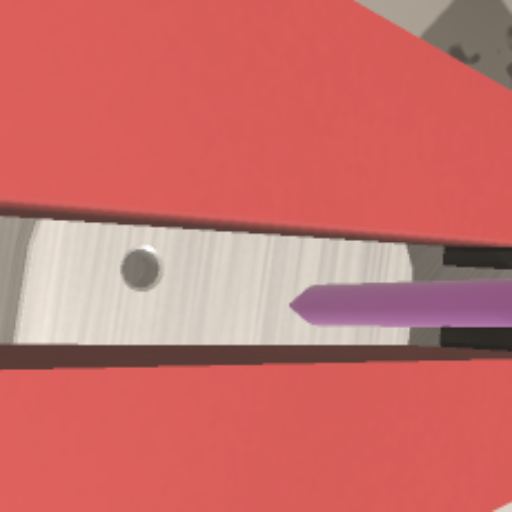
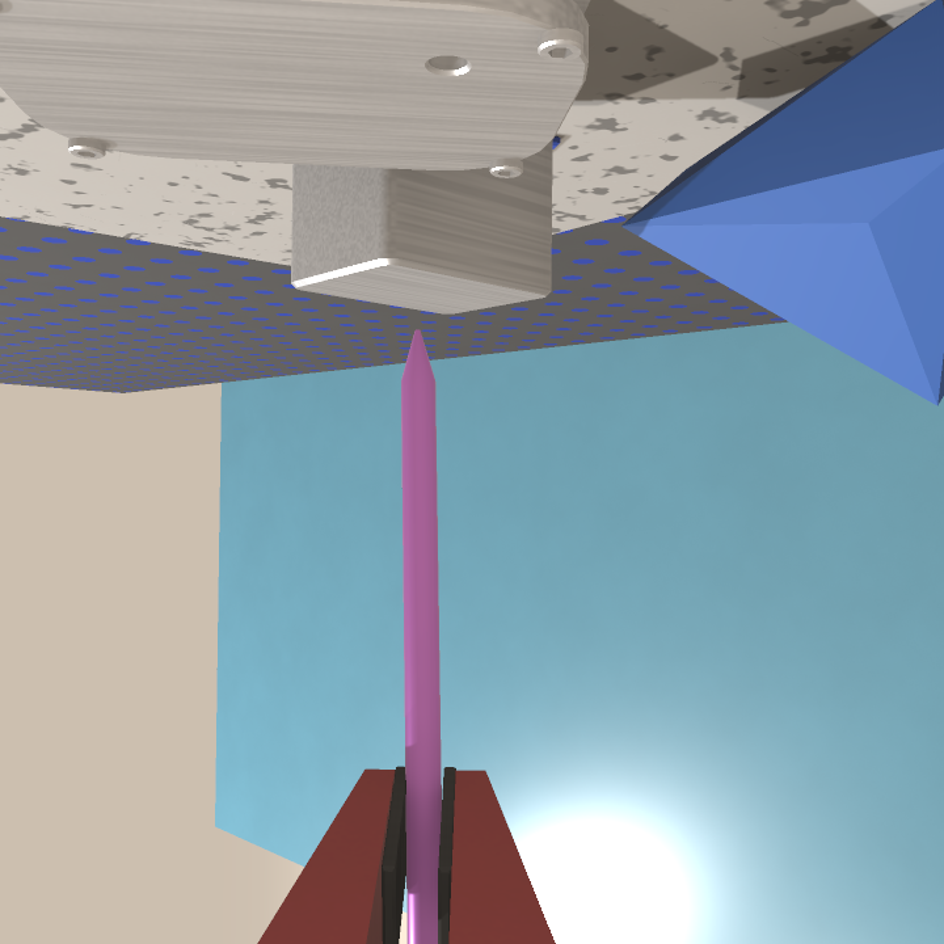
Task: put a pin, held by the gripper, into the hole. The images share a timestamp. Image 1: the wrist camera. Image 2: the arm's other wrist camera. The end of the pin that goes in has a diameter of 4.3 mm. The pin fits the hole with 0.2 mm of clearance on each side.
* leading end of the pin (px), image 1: (291, 305)
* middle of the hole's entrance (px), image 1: (142, 268)
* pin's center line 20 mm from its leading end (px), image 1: (378, 304)
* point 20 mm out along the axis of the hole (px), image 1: (216, 270)
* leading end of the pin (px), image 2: (417, 330)
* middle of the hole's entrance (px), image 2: (448, 65)
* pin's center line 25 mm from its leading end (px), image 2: (420, 532)
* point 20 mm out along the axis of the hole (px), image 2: (446, 230)
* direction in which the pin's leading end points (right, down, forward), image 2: [-0.02, -1.00, 0.09]
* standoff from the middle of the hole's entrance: 32 mm
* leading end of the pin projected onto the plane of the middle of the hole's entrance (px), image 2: (420, 77)
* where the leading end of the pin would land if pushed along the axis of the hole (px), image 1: (166, 297)

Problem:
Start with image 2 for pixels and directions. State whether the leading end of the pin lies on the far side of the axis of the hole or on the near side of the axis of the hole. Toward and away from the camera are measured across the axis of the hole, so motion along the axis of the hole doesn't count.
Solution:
far side

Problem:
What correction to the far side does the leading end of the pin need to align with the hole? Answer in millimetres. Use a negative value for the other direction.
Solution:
-3

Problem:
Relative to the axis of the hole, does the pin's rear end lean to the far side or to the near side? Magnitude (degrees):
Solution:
5° to the near side

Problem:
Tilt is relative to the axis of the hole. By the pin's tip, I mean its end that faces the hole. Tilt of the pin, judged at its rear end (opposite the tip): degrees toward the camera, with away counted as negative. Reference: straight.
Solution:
5°

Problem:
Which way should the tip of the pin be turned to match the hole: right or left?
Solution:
Right

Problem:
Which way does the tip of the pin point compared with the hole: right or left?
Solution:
Left
